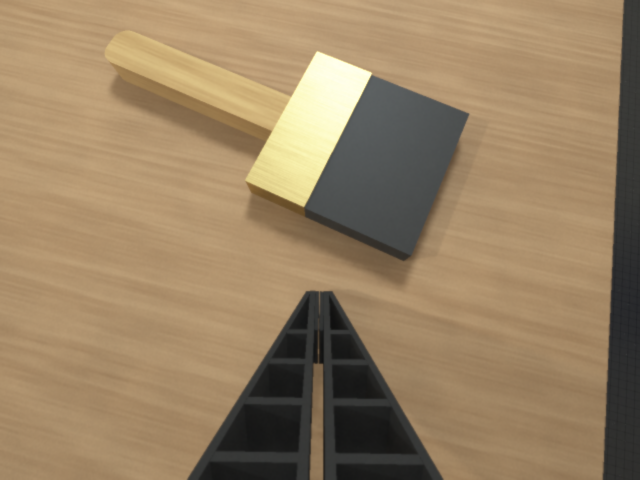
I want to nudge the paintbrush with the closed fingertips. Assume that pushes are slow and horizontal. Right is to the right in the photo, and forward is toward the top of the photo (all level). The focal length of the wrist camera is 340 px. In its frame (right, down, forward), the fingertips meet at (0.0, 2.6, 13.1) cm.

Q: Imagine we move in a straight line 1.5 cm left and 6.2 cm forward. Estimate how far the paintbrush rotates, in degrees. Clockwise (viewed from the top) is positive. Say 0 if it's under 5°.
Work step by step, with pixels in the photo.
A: The push goes from (319, 306) to (284, 158).
In the photo, it goes mostly up.
The center of mass is at (307, 131).
The push's line passes left of the center of mass.
Pushing up, left of the center of mass, turns it clockwise.
Answer: 6
